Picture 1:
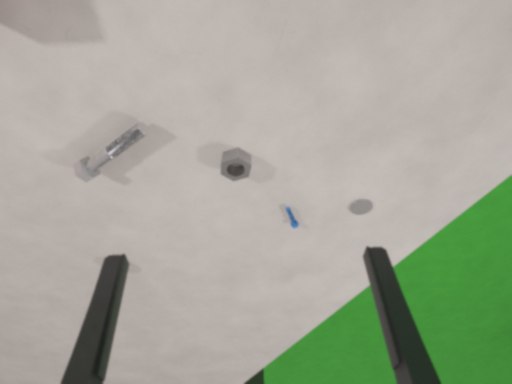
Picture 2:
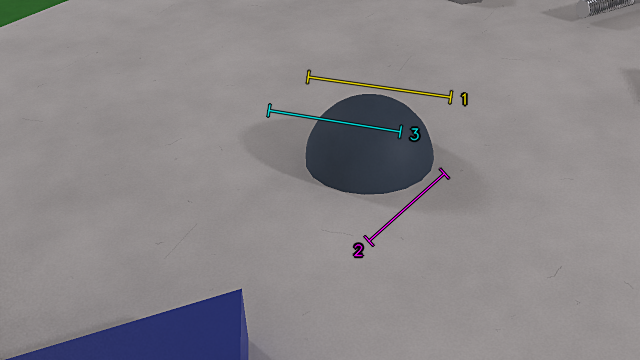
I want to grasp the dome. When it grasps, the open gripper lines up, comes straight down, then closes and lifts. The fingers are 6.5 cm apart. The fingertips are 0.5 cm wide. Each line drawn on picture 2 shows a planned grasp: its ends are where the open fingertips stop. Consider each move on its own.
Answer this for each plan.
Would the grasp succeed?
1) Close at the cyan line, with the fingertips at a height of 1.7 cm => No
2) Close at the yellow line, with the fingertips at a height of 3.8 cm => No
